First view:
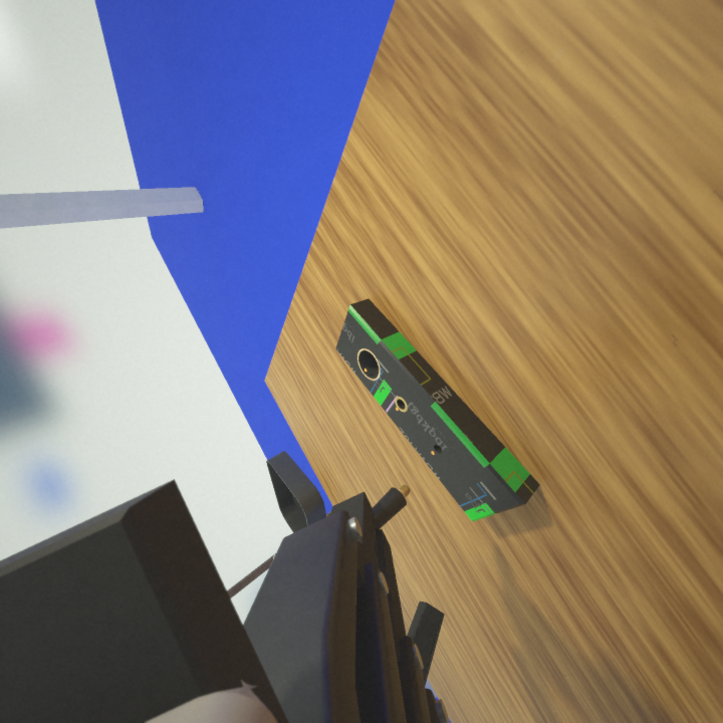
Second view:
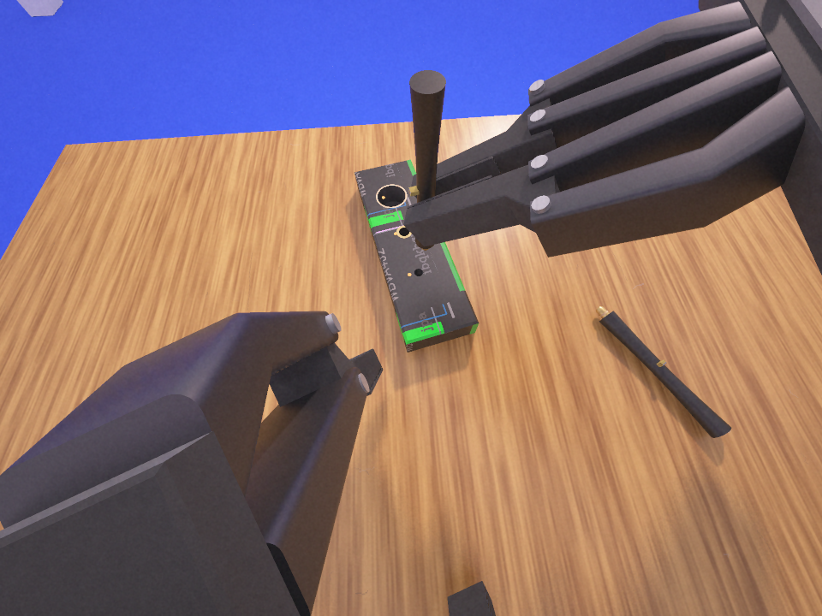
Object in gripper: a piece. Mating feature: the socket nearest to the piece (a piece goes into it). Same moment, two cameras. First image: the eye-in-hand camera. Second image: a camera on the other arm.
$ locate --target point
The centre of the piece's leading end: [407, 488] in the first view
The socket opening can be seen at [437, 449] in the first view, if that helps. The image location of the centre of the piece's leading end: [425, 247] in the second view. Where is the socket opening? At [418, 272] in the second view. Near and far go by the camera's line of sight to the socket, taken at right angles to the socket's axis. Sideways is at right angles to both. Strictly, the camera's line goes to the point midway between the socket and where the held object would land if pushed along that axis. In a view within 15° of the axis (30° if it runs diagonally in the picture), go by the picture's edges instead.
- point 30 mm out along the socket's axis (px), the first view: [396, 483]
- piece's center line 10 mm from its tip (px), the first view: [391, 503]
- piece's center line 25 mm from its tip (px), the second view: [425, 212]
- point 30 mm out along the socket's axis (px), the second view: [418, 239]
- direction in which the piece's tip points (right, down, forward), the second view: [0.02, 0.39, 0.92]
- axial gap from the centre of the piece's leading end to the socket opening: 28 mm
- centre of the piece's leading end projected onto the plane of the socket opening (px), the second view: [424, 278]
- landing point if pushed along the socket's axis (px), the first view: [445, 454]
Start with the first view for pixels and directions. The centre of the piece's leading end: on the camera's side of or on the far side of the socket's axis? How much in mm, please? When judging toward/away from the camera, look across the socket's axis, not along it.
2 mm to the camera's side
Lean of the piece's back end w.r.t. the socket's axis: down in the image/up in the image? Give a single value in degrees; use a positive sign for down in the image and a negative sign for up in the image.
3
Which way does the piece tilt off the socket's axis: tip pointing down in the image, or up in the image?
up
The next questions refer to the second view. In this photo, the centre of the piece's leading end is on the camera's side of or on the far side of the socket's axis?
camera's side
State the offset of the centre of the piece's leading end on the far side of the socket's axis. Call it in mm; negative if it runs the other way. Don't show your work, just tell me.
-4
